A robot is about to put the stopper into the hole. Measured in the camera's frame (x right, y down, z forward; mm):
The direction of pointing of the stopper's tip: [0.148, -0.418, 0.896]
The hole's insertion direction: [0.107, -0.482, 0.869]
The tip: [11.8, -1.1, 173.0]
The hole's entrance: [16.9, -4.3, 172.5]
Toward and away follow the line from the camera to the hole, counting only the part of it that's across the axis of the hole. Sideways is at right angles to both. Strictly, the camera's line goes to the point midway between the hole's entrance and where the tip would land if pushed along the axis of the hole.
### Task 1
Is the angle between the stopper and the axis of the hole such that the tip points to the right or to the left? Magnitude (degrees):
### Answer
2 deg right
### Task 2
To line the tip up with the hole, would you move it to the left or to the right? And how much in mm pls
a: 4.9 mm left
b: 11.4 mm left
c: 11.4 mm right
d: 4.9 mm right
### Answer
d
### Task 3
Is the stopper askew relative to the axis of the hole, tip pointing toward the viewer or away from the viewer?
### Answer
away
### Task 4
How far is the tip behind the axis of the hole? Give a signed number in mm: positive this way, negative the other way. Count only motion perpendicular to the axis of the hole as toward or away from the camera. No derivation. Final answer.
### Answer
3.2
